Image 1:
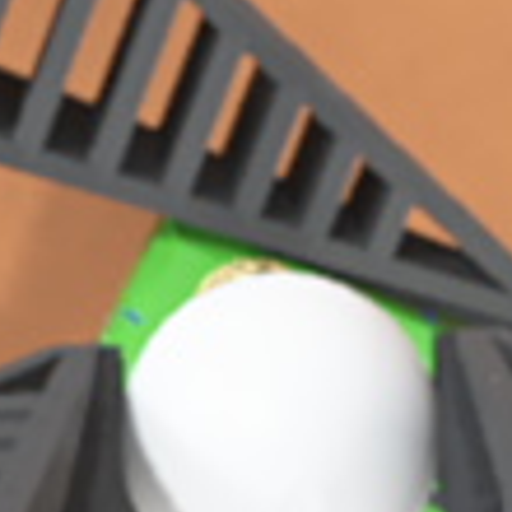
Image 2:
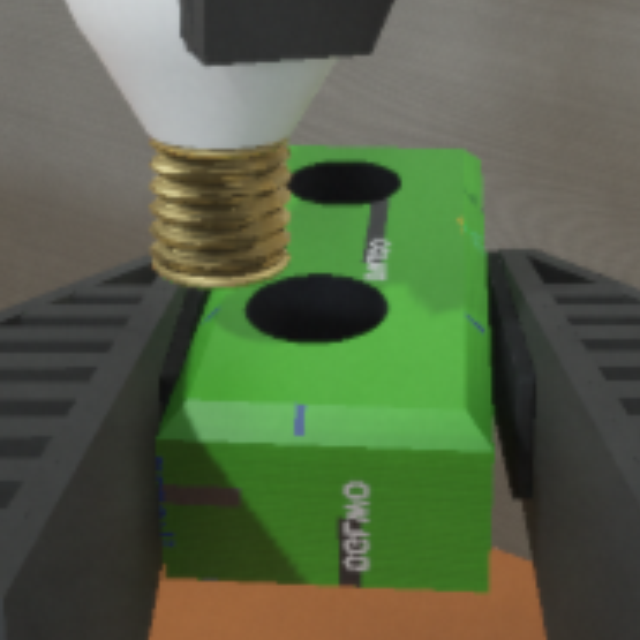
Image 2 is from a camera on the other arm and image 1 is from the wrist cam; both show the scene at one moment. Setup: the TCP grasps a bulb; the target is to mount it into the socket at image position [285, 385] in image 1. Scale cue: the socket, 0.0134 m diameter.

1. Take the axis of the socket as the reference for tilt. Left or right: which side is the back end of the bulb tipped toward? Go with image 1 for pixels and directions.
Right
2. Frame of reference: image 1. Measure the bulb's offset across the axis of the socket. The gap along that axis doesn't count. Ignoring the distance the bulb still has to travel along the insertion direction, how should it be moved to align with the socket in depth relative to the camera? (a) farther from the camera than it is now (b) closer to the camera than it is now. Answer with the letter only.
a
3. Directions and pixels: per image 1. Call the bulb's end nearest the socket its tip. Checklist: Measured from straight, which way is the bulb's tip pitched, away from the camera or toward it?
The tip is pitched 4° toward the camera.
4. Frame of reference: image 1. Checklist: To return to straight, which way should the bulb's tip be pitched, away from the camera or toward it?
The tip should be pitched 4° away from the camera.
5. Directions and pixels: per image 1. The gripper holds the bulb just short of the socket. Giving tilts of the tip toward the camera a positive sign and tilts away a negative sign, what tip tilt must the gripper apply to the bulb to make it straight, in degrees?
-4°
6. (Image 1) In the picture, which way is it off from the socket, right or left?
left
